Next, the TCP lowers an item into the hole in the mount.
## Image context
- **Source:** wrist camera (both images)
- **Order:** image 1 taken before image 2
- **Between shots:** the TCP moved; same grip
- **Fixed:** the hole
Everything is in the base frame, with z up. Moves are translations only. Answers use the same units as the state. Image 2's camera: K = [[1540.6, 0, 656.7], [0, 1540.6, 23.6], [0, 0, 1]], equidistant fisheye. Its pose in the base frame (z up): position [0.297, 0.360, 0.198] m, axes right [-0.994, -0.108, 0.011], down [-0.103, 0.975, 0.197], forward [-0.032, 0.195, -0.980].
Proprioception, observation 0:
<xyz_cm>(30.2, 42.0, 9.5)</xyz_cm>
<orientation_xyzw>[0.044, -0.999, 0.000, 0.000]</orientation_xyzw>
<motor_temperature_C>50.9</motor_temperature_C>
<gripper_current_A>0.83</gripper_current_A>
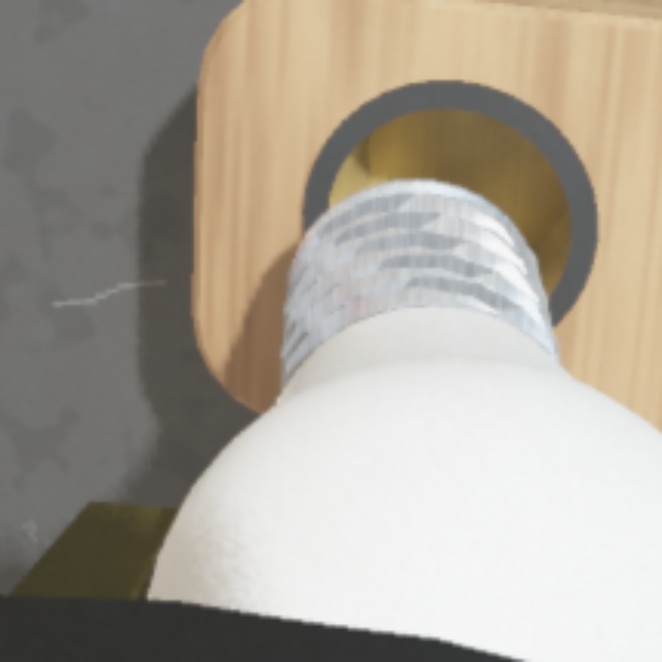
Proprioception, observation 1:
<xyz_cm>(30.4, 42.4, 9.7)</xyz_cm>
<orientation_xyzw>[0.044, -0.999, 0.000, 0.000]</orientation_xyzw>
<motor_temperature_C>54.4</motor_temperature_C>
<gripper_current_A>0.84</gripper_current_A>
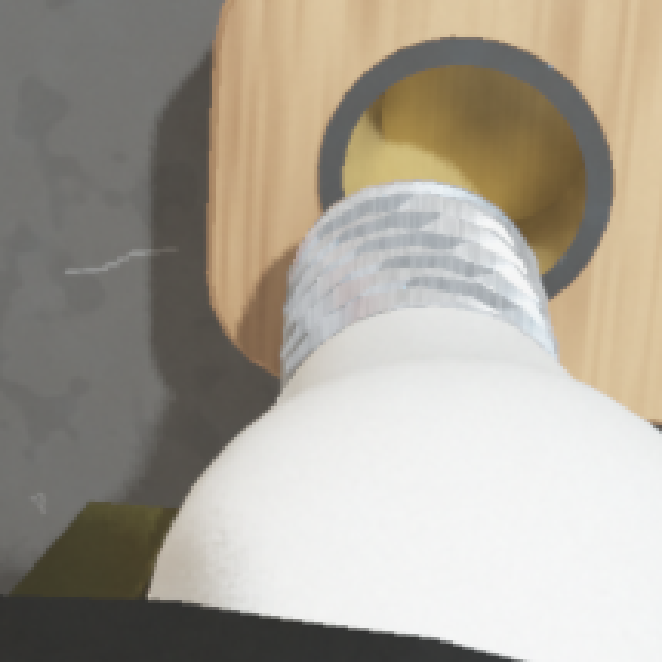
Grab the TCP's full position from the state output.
(30.4, 42.4, 9.7)
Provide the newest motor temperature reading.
54.4 C
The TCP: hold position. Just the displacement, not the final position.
(0.0, 0.0, 0.0)
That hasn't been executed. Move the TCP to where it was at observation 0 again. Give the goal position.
(30.2, 42.0, 9.5)
